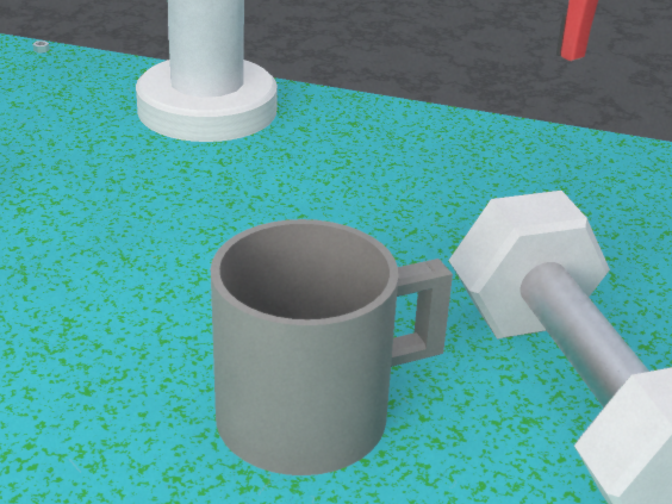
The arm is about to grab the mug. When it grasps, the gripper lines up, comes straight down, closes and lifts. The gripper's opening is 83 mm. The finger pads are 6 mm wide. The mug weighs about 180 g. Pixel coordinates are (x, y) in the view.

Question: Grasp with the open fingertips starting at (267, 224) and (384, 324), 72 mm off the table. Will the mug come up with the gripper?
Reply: Yes
